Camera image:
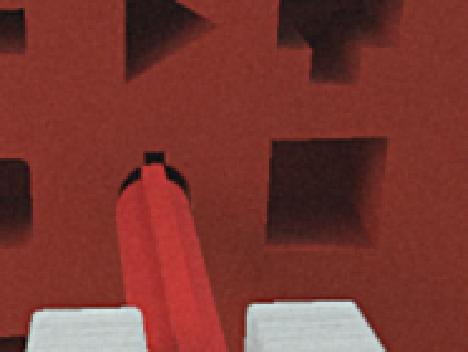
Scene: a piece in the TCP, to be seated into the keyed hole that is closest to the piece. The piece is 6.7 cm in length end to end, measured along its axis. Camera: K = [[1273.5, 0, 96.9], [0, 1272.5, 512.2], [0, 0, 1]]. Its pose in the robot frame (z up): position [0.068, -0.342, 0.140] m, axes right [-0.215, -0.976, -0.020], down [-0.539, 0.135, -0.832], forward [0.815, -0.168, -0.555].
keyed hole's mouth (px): [155, 201]
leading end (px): [152, 213]
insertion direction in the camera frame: [-0.03, -0.55, 0.83]
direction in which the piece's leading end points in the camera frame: [-0.03, -0.55, 0.83]
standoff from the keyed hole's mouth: 4.8 mm
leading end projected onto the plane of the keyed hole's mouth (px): [149, 200]
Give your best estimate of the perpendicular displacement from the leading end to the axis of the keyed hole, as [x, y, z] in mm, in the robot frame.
[-0.1, -0.7, -0.1]
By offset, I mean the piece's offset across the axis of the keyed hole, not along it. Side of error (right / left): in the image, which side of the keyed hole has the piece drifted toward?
Left
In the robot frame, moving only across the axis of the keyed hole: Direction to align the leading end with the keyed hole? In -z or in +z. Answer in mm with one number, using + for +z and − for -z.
-0.1
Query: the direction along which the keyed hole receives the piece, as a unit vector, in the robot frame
[0.98, -0.18, 0.00]
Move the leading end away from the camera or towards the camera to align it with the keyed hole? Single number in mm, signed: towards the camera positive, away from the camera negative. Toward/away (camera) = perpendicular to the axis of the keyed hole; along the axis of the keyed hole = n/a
-0.3
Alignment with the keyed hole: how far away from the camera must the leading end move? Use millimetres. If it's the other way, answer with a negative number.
0.3
